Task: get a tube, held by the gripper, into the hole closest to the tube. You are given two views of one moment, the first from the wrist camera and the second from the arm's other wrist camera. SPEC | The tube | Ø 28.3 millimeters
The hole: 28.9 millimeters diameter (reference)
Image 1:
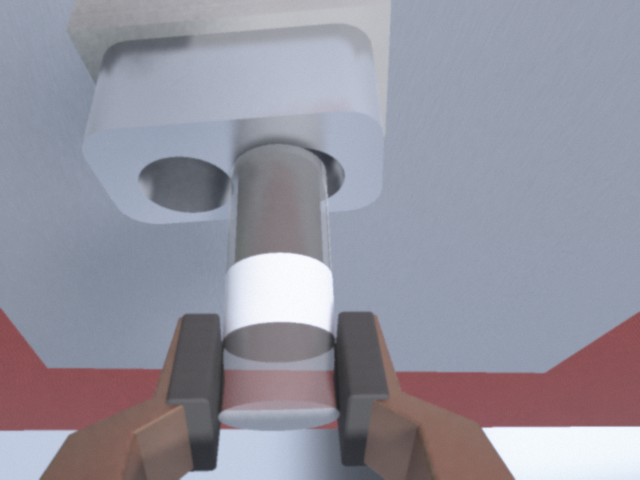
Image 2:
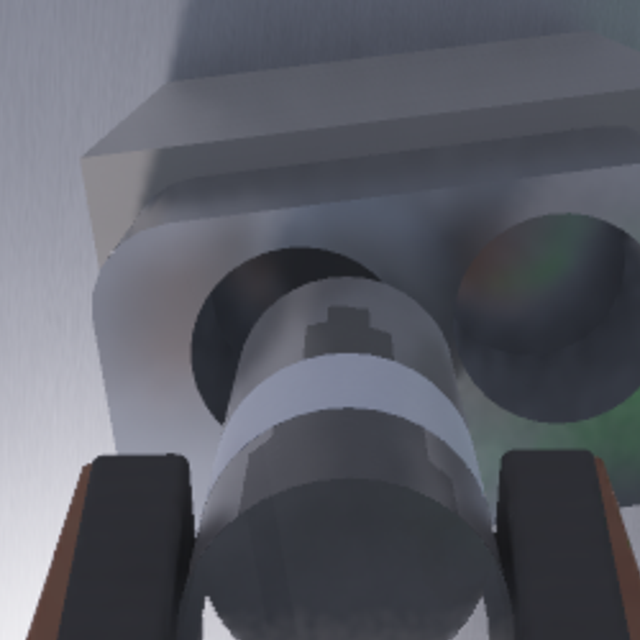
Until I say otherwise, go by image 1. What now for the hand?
Move the tube 5.8 mm right and 3.5 mm away from the camera. Then push it straight in.
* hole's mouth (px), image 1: x=298, y=178
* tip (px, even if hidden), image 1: x=279, y=172
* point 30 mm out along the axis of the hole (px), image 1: x=300, y=264
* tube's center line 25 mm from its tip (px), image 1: x=279, y=244
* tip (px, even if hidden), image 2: x=346, y=379
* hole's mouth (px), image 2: x=301, y=354
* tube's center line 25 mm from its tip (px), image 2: x=346, y=444
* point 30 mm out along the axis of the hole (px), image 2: x=293, y=430
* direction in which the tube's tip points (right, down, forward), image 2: [-0.08, -0.22, 0.97]
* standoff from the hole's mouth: 0.4 mm
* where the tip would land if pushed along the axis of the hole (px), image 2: x=346, y=378
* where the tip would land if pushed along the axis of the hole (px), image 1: x=279, y=171
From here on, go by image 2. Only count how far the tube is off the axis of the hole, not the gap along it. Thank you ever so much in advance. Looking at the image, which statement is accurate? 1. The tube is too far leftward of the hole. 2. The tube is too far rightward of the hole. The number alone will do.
2
